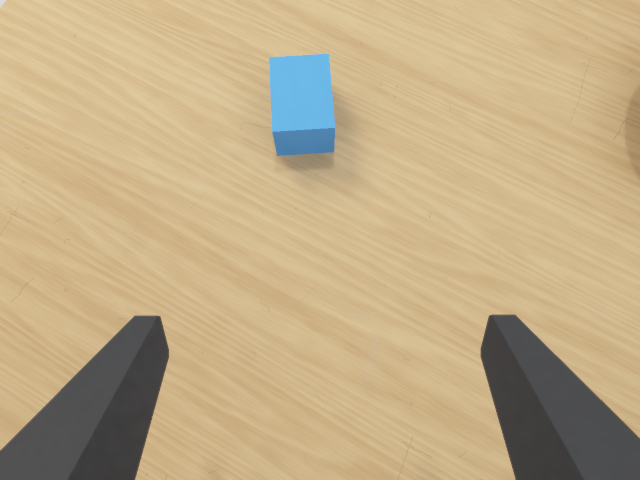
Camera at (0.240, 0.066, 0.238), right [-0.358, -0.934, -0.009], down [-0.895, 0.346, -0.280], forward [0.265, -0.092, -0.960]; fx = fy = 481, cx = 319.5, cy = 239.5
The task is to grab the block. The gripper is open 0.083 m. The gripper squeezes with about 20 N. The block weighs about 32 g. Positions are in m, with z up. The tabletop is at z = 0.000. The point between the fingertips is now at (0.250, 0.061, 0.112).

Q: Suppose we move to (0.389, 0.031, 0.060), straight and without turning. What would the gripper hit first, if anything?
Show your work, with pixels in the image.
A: Path of the gripper's tip: (324, 333) to (274, 23)
Height above the table: 0.112 m to 0.060 m
Nothing is in the way.
Answer: Nothing

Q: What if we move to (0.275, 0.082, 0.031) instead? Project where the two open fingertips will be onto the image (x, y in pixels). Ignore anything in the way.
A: (163, 313) and (355, 313)

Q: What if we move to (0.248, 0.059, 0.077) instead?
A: (205, 347) and (458, 346)

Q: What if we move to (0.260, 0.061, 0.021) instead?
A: (224, 332) and (409, 332)

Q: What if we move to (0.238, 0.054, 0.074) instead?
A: (233, 372) and (487, 372)

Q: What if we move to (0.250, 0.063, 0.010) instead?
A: (230, 355) and (410, 355)

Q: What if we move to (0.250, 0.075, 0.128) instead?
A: (83, 348) and (453, 347)

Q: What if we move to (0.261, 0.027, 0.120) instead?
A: (272, 244) and (598, 243)

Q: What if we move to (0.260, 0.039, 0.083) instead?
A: (249, 288) and (503, 288)
